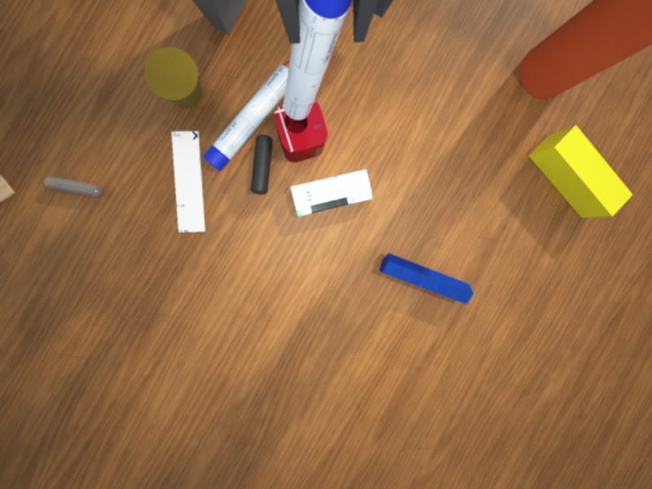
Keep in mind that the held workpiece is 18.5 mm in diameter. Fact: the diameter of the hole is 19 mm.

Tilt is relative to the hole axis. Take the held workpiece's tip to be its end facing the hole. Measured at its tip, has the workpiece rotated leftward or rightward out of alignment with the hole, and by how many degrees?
Leftward, 7°

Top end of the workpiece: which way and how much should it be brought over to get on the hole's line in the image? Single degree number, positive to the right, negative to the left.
-7°

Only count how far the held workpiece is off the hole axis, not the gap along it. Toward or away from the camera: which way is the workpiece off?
Toward the camera

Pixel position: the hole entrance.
[296, 121]

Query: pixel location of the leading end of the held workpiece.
[292, 124]

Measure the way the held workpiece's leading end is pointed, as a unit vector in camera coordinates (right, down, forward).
[-0.22, -0.05, 0.97]

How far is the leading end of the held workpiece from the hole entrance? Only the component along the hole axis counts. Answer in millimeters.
1.9 mm

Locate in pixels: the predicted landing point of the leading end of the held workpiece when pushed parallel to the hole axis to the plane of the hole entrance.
[292, 125]
